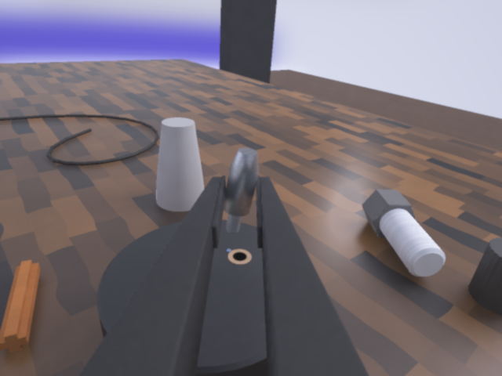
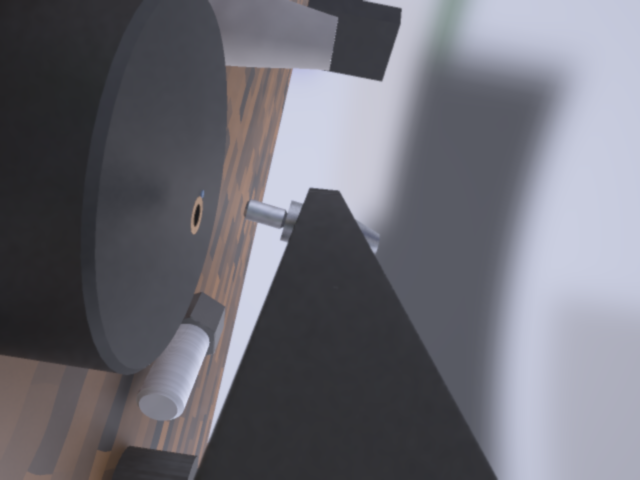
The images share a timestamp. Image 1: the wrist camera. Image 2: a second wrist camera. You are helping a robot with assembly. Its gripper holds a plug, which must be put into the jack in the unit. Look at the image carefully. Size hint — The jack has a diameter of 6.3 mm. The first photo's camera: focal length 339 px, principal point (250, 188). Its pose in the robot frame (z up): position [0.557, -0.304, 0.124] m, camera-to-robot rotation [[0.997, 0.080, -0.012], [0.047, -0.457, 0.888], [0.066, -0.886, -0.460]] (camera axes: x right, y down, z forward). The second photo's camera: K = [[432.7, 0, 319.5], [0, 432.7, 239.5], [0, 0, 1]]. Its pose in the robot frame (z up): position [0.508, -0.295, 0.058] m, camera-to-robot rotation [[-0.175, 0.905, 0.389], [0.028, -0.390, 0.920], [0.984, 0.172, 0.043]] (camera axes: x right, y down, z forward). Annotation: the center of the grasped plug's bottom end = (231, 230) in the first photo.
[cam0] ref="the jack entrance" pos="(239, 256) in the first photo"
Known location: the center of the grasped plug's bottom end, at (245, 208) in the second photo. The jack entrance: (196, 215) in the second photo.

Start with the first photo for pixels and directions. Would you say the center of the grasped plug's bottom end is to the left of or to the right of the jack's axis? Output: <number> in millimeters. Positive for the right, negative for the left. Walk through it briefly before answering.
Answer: Tip at (231, 230), jack at (239, 256)
Gap along the axis ≈ 12.4 mm
Pushed straight in, it lands at (230, 254)
Its miss has a component of 9.0 px to the left
Scale that way ≈ 2.31 px/mm
Offset = 9.0 / 2.31 = 3.9 mm
Answer: -3.9

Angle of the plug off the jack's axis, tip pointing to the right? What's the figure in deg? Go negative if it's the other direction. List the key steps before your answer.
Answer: Tip at (231, 230)
30 mm back along its center line: (245, 166)
If it were straight, that would be at (235, 165)
The difference has a component of 9.9 px to the right
At about 2.65 px/mm, that's 9.9 / 2.65 = 3.7 mm
Its back end leans asin(3.7 / 30) = 7° that way, so its tip points to the left
Answer: -7
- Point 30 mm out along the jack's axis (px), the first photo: (243, 195)
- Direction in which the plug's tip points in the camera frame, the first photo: [-0.19, 0.87, 0.46]
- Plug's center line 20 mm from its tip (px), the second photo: (317, 229)
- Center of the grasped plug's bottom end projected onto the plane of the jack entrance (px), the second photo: (198, 200)

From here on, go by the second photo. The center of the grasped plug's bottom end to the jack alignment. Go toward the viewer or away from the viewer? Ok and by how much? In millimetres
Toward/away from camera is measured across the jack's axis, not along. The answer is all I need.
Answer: Away, 0.6 mm

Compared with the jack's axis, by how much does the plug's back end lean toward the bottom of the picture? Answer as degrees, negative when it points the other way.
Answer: +7

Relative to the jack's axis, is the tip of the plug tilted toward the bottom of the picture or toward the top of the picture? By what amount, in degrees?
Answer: Up, 7°
